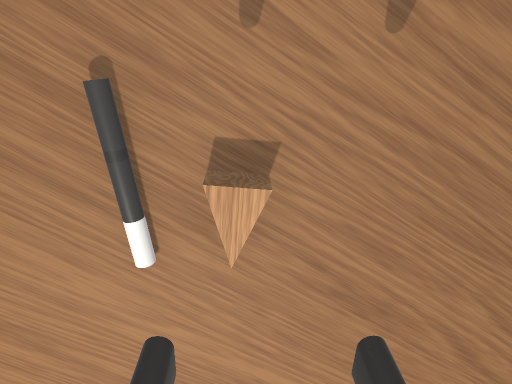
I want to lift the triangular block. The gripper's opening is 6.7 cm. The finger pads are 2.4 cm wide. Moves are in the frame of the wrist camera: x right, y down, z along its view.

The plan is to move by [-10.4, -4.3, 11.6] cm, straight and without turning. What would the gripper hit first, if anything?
Nothing

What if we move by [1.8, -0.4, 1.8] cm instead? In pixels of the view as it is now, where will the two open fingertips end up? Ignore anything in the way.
[227, 328] and [383, 327]

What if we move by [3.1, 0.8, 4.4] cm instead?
[257, 330] and [388, 330]
